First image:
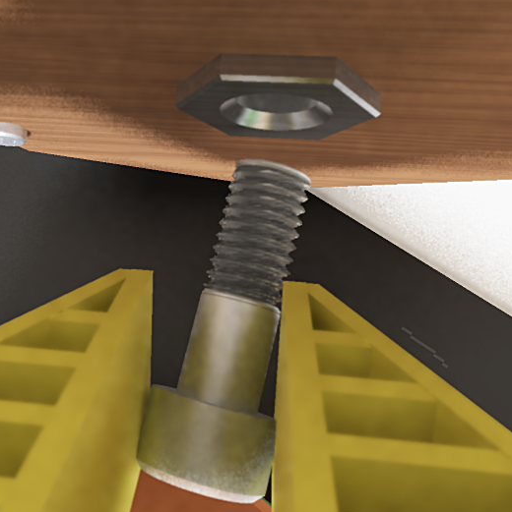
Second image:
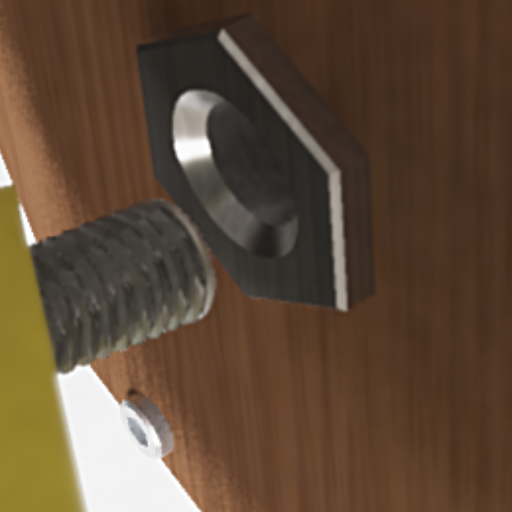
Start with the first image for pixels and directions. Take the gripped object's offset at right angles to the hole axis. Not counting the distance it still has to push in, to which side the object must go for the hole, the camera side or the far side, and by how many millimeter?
To the far side, 4 mm.
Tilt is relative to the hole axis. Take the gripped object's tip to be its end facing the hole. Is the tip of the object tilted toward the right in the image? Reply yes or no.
yes
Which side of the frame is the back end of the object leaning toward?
Left
